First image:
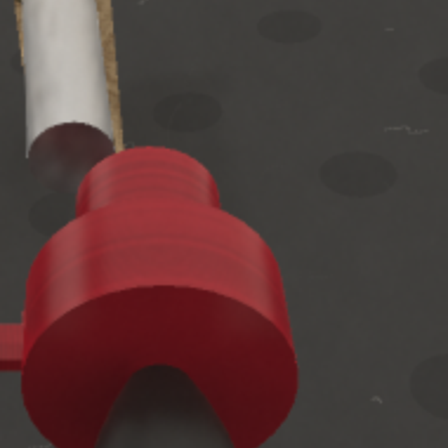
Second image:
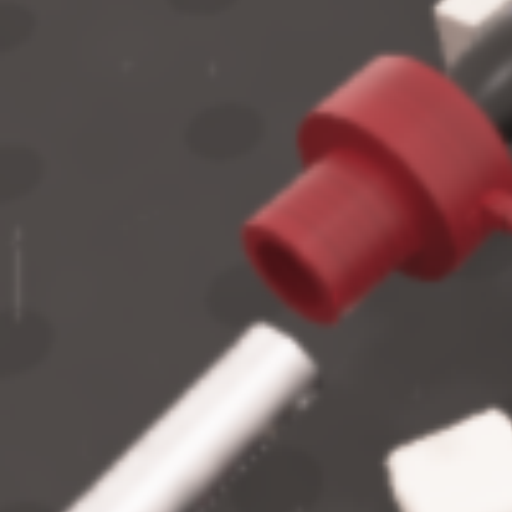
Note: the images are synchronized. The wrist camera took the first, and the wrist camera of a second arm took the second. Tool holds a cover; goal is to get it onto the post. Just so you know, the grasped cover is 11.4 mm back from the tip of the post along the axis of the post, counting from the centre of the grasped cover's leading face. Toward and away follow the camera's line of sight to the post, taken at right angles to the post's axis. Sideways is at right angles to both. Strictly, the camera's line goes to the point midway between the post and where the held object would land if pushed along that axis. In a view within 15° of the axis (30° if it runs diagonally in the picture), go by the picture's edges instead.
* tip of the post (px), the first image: [71, 158]
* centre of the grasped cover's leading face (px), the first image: [147, 202]
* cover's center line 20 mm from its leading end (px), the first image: [154, 309]
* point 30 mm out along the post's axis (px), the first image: [84, 307]
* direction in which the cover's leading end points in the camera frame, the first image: [0.02, -0.61, 0.80]
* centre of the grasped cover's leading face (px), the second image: [289, 276]
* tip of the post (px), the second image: [286, 358]
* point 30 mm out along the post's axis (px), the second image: [423, 218]
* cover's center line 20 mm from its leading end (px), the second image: [385, 191]
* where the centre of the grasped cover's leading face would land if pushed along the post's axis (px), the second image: [234, 329]
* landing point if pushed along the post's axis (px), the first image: [139, 151]
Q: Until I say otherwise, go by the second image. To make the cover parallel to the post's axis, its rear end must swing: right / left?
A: left
